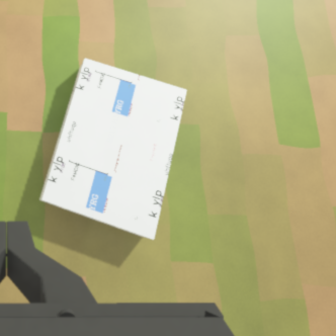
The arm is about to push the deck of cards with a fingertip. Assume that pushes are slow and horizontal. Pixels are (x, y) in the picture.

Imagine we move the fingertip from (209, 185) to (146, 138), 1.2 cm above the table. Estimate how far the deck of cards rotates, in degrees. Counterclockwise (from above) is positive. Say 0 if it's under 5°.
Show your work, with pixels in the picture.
In the picture, it goes mostly left.
The center of mass is at (113, 144).
The push's line passes above the center of mass.
Pushing left, above the center of mass, turns it counterclockwise.
Answer: 17
